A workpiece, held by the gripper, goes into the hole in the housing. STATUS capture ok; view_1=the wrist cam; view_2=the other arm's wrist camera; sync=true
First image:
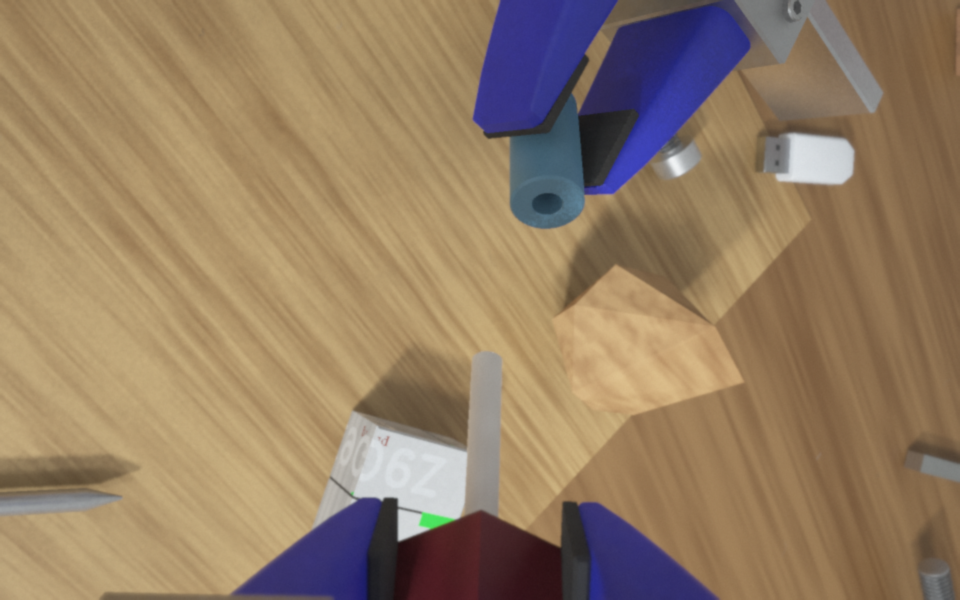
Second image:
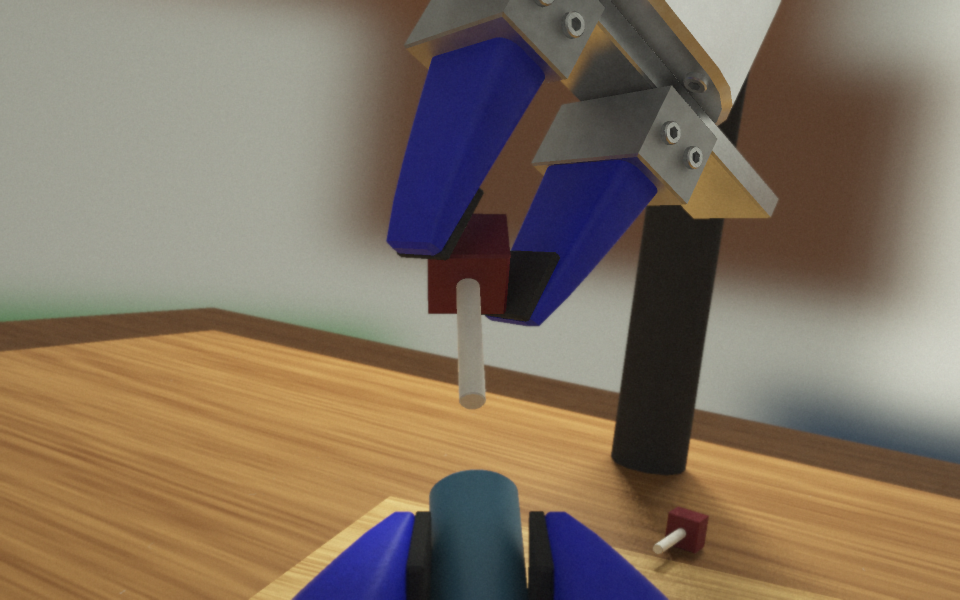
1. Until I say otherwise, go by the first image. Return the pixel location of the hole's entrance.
(547, 204)

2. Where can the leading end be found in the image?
(487, 358)

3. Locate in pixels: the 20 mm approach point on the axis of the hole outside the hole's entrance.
(551, 307)

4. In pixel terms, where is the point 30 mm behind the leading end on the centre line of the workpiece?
(479, 565)

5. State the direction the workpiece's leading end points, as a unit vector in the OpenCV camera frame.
[0.04, -0.78, 0.63]

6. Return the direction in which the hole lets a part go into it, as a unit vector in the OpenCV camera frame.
[0.02, -0.78, 0.62]

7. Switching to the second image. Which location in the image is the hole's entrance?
(473, 493)

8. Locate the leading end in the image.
(472, 401)

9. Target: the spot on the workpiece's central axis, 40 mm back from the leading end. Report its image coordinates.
(466, 243)

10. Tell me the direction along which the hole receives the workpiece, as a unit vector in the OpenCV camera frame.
[0.05, 0.69, -0.72]

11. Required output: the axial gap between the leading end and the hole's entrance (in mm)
24.1 mm

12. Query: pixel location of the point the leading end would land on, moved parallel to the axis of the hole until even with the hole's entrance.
(480, 537)

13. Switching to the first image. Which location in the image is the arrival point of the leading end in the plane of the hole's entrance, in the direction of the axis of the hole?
(489, 234)

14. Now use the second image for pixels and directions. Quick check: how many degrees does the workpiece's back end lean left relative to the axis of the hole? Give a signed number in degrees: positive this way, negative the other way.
-1

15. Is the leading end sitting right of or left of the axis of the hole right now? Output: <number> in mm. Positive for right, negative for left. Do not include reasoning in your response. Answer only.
0.6

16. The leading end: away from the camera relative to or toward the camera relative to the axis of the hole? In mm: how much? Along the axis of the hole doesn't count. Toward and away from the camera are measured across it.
away, 11.1 mm

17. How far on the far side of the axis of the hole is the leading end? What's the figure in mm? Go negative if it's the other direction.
11.1

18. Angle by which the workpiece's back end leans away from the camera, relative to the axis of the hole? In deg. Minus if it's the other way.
1

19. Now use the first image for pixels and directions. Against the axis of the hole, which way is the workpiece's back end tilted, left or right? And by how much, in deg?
left, 1°

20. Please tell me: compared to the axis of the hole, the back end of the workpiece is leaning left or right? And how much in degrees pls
left, 1°
